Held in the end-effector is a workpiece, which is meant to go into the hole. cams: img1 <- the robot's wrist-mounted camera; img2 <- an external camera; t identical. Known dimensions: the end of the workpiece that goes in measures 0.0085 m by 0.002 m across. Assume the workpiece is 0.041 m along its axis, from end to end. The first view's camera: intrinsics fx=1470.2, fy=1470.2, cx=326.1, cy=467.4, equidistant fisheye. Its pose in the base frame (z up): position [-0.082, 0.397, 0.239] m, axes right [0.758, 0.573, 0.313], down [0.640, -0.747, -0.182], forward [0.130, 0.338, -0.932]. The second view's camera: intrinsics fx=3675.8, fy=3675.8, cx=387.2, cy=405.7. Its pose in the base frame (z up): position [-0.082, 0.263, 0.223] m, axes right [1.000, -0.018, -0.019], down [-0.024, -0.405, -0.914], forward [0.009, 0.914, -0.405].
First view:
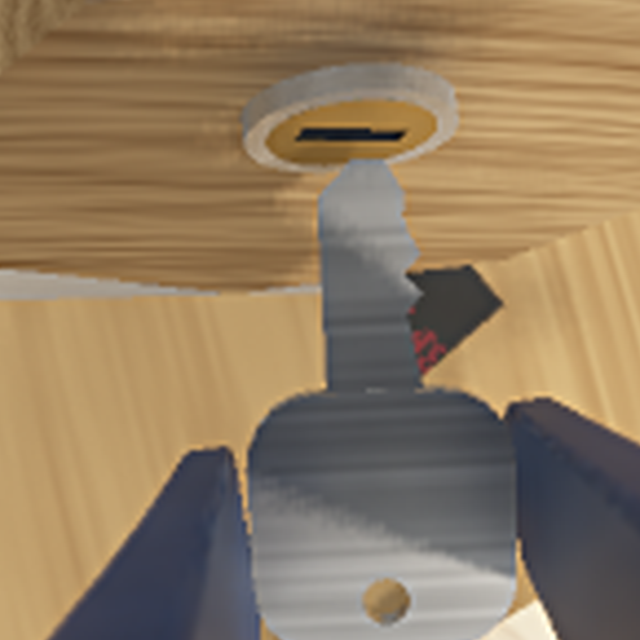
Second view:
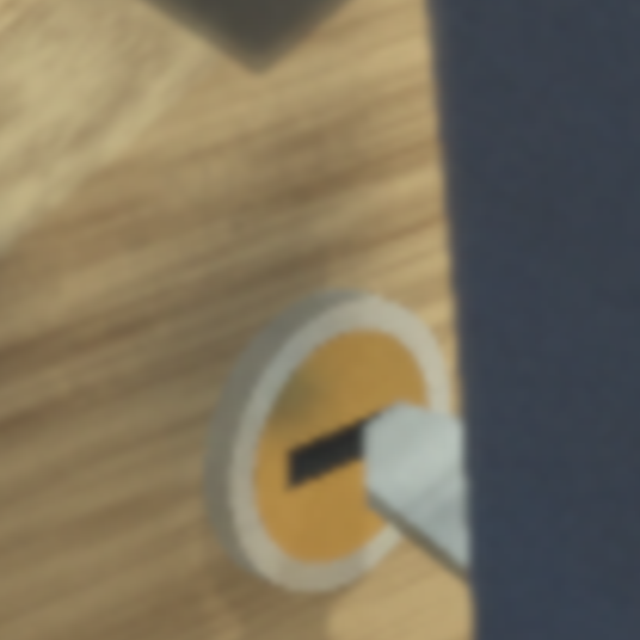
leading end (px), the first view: [367, 158]
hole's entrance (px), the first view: [351, 134]
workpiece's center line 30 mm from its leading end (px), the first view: [382, 518]
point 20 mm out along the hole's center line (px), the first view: [380, 366]
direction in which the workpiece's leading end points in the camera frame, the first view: [-0.05, -0.98, -0.20]
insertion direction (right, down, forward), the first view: [-0.11, -0.98, 0.15]
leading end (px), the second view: [381, 424]
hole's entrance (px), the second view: [343, 446]
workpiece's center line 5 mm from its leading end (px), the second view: [442, 473]
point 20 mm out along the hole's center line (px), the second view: [594, 548]
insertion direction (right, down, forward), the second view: [-0.70, -0.28, 0.65]
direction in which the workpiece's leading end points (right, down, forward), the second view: [-0.71, -0.56, 0.44]
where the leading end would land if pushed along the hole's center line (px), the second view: [343, 409]
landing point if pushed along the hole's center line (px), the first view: [362, 123]
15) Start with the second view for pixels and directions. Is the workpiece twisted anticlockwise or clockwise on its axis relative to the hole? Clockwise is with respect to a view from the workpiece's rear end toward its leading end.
anticlockwise
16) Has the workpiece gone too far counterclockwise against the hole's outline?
Yes
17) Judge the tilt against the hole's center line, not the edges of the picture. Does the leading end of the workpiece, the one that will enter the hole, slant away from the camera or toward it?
toward
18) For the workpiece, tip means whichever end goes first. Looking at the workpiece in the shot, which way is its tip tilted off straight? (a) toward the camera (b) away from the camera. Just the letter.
a
